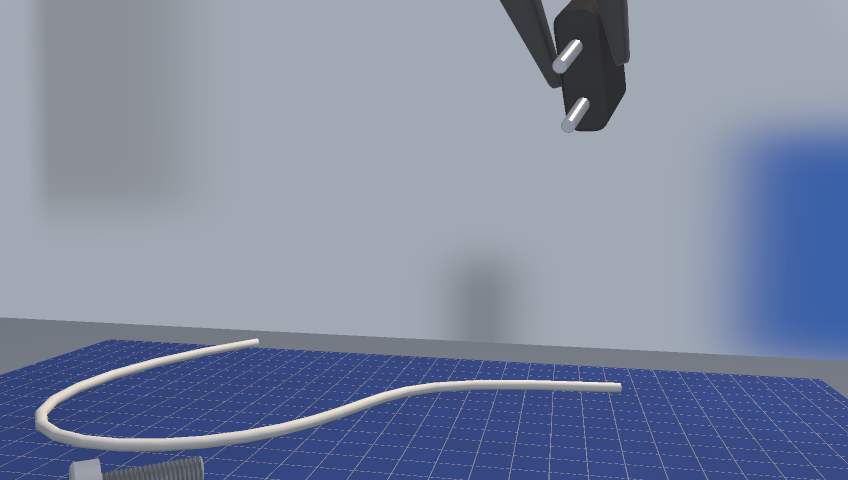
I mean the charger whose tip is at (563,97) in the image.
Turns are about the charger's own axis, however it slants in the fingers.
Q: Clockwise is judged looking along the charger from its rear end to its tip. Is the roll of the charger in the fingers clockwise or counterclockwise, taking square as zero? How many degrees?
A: Counterclockwise, 15.3°

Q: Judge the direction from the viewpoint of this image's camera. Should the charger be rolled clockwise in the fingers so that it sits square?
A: No

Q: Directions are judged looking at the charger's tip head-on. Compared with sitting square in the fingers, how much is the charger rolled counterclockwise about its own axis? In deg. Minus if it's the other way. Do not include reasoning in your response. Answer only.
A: -15.3

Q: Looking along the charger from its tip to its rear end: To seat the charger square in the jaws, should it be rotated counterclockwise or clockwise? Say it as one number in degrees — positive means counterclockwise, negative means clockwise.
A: +15.3
